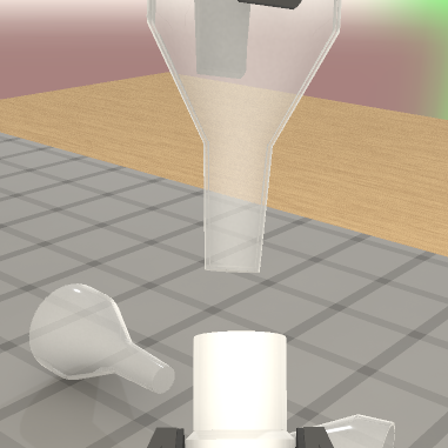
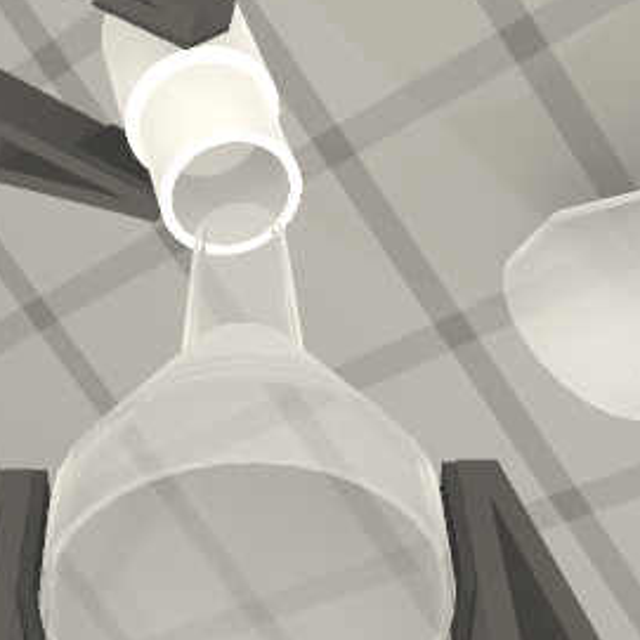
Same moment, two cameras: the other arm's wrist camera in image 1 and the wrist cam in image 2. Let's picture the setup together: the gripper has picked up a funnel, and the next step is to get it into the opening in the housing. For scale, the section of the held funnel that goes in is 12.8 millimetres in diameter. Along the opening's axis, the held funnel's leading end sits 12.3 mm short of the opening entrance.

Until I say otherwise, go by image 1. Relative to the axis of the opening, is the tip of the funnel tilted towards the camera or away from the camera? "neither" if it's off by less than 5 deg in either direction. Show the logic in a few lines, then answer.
Tip at (232, 271)
30 mm back along its center line: (239, 107)
If it were straight, that would be at (231, 117)
The difference has a component of 12.3 px towards the camera
At about 2.29 px/mm, that's 12.3 / 2.29 = 5.4 mm
Its tail end leans asin(5.4 / 30) = 10° that way, so its tip points away from the camera
Final answer: Away
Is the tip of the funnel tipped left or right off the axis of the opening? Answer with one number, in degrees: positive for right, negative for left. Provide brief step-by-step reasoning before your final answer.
Tip at (232, 271)
30 mm back along its center line: (239, 107)
If it were straight, that would be at (231, 117)
The difference has a component of 8.0 px right
At about 5.32 px/mm, that's 8.0 / 5.32 = 1.5 mm
Its tail end leans asin(1.5 / 30) = 3° that way, so its tip points left
Final answer: -3
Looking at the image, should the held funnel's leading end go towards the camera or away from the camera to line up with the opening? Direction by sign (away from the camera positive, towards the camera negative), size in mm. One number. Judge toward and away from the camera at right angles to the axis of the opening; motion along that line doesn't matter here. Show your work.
Image 1: tip at (232, 271), opening at (239, 337)
Image 2: tip at (240, 240), opening at (231, 194)
Let g be the gap along the axis, d the offset away from image 1's camera, and s the offset to the right in image 1
s ≈ -1.4 mm
In image 1 it looks 12.5 mm out along the axis: 0.99 g - 0.14 d = 12.5
In image 2 it looks -0.8 mm across the axis (right is positive): 0.88 d - 0.47 s = -0.8
Solving: g = 12.4 mm, d = -1.7 mm
Final answer: 1.7
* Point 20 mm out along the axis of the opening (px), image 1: (239, 233)
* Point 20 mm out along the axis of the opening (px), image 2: (266, 290)
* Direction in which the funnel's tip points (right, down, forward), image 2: [-0.02, -0.62, 0.78]
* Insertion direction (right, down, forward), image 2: [-0.20, -0.60, 0.78]
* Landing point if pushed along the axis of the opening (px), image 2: (219, 183)
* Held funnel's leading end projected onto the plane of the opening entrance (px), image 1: (232, 336)
